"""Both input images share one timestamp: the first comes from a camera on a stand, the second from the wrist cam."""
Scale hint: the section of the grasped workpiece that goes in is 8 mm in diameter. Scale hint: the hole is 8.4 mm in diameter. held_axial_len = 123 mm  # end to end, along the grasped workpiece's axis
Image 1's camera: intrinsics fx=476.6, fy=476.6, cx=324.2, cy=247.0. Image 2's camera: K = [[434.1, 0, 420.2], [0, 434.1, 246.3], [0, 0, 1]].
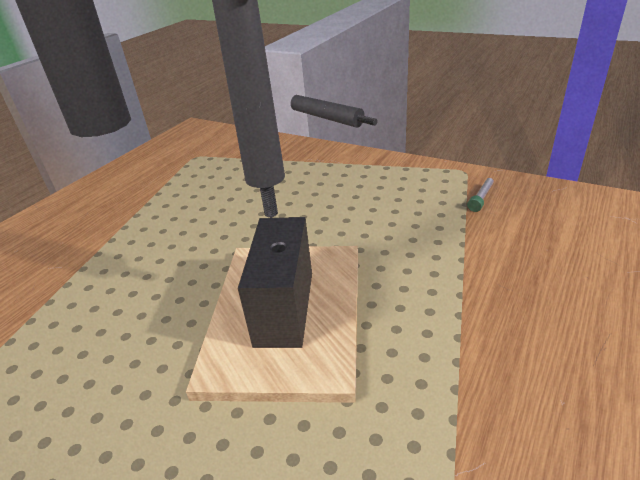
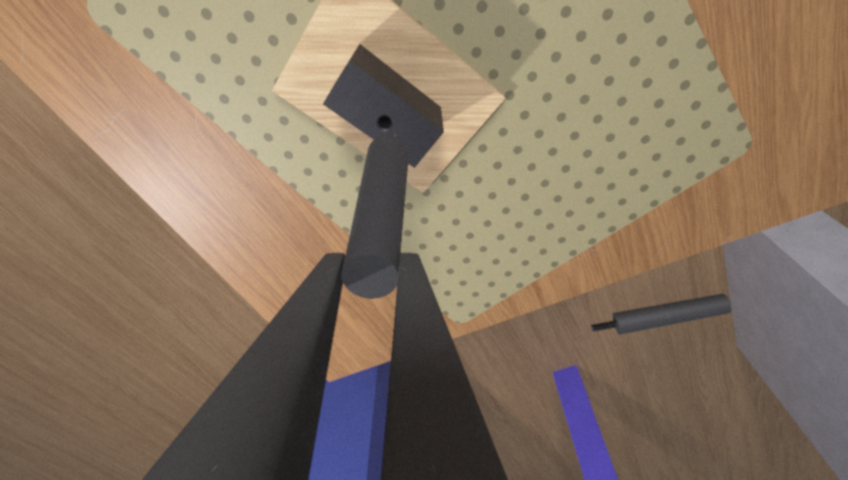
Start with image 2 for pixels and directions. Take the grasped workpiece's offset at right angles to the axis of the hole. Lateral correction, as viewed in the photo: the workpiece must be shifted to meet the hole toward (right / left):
Left
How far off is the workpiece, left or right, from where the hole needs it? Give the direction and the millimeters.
4.7 mm right
